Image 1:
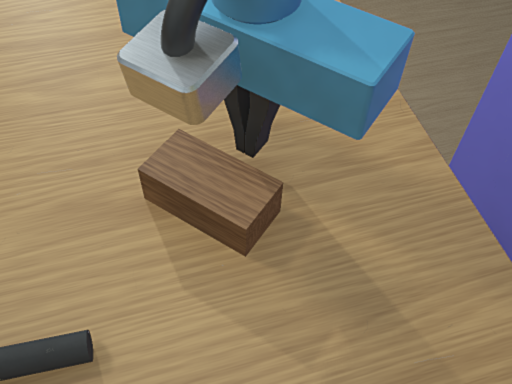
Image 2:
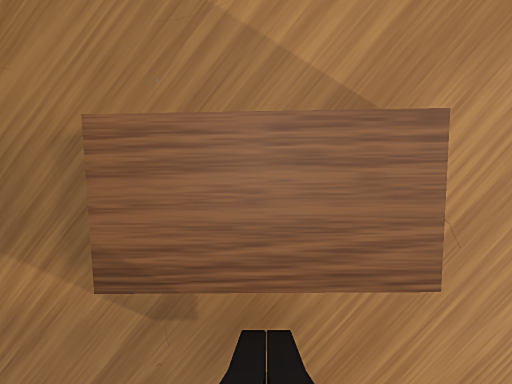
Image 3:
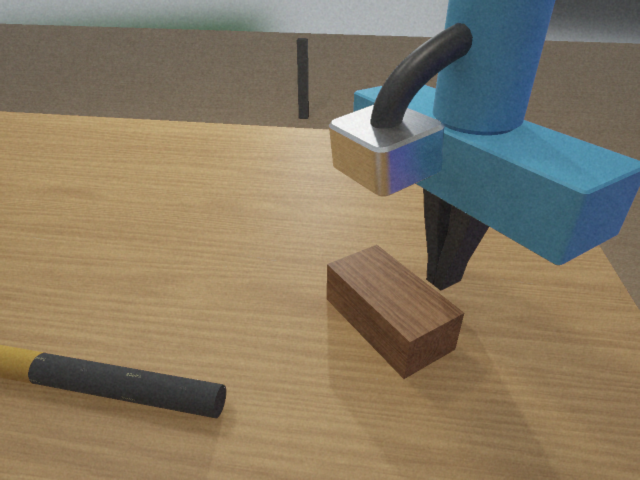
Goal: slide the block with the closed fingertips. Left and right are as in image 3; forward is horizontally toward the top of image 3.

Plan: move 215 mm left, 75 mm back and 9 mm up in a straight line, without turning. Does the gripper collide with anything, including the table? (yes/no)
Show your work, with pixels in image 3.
Path of the gripper's tip: (443, 280) to (43, 363)
Height above the table: 14 mm to 22 mm
After 18 mm, a finger hits the block at (412, 273).
Answer: yes
